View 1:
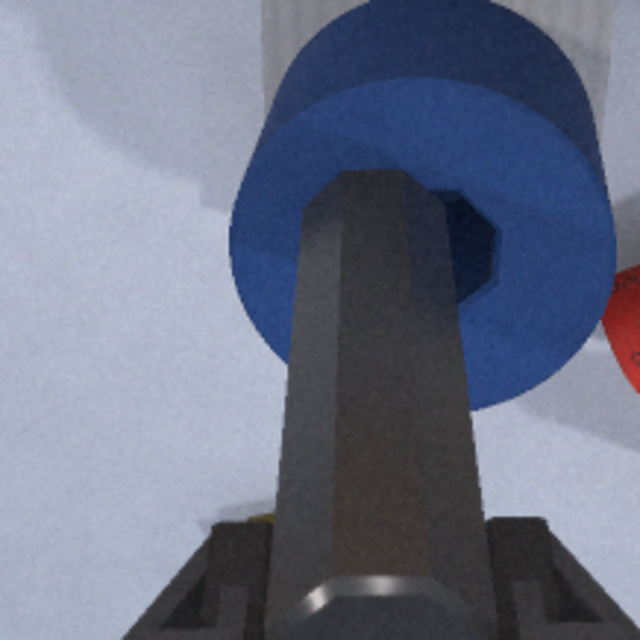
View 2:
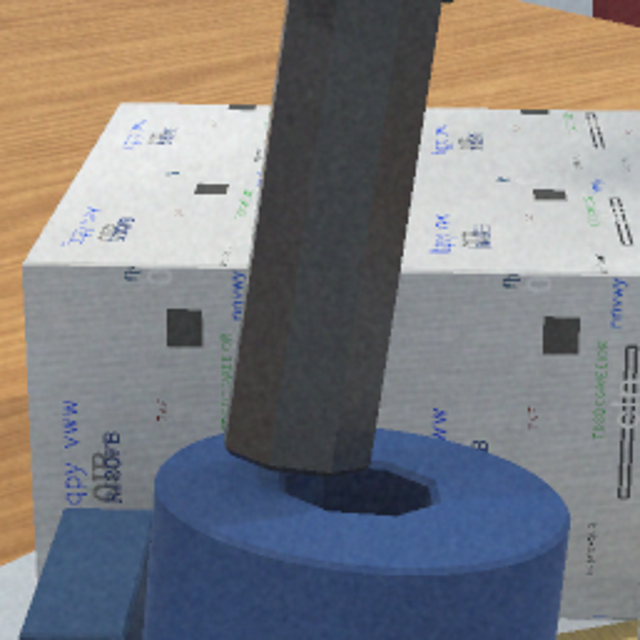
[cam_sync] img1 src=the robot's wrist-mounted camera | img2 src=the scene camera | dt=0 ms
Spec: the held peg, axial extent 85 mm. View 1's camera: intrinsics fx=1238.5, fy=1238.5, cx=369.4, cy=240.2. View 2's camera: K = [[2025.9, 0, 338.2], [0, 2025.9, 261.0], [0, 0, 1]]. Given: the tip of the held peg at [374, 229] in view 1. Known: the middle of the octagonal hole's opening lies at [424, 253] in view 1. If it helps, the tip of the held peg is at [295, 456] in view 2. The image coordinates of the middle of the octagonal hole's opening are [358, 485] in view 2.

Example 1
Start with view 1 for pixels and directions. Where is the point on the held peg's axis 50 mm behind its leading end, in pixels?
[377, 433]
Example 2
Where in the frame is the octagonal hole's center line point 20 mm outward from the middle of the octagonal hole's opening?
[418, 322]
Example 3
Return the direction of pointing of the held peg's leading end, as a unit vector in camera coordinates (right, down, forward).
[-0.01, -0.48, 0.88]
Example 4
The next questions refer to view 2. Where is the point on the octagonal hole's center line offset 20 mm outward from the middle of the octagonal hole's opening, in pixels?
[371, 354]
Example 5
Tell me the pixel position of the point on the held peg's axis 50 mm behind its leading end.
[345, 117]
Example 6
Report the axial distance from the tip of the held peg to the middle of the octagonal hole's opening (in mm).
4 mm
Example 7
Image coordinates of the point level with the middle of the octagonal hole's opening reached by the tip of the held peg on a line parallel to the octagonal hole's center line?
[292, 483]
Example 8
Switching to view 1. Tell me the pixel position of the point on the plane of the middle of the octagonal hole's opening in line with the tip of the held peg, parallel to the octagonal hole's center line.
[376, 216]
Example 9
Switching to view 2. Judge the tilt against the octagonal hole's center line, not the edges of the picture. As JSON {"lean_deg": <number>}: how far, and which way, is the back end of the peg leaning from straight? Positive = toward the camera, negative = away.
{"lean_deg": -4}
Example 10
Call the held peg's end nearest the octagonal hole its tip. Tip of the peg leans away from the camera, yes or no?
No
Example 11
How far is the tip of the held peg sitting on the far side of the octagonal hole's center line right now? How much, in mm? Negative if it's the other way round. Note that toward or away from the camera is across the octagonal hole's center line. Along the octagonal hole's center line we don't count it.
-2
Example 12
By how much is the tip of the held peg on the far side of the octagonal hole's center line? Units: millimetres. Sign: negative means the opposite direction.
-2
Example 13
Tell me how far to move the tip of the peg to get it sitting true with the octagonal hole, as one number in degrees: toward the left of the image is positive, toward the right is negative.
-3°
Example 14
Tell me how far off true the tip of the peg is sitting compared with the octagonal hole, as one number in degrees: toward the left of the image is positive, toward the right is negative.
3°
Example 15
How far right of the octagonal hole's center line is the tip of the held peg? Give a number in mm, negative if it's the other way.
-10
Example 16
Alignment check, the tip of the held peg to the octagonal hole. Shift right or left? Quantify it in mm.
right, 10 mm
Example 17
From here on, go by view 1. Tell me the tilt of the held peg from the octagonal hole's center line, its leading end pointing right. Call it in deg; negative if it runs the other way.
-5
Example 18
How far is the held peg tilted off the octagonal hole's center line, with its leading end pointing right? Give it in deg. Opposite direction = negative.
-5
